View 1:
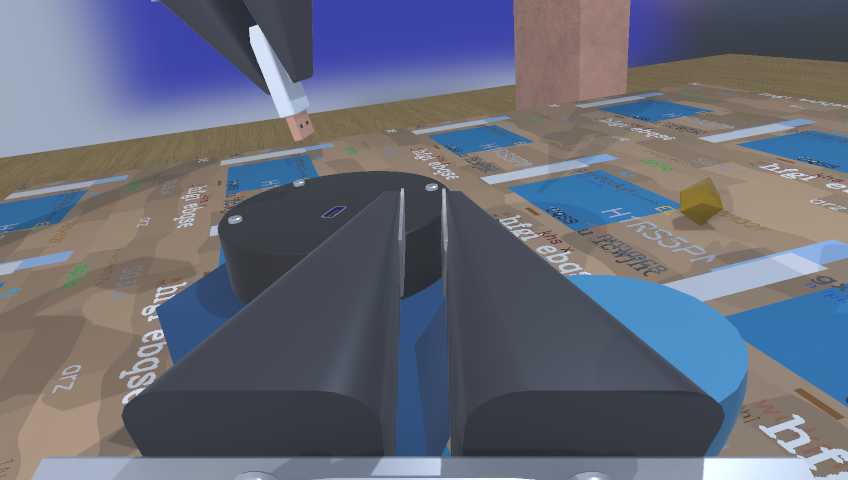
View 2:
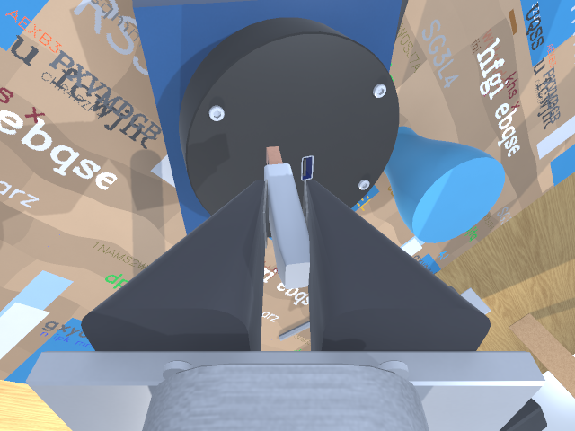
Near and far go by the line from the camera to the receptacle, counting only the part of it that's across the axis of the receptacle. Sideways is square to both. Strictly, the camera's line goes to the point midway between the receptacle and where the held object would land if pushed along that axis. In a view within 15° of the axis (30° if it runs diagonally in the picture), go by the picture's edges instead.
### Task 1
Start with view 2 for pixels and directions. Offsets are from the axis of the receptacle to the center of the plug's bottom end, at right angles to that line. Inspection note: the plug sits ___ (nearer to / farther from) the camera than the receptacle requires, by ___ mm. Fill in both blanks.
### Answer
Nearer to, 34.8 mm
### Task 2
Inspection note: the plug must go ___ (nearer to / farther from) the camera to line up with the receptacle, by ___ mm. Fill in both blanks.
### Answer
Farther from, 34.8 mm
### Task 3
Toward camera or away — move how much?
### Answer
34.8 mm away from the camera.
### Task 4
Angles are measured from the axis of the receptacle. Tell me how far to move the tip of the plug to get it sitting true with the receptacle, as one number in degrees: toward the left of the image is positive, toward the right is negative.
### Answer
11°
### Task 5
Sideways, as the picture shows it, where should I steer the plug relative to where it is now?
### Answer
Further right
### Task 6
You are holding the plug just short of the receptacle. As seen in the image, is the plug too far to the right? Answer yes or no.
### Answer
No
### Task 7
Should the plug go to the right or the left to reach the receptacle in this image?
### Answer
The right
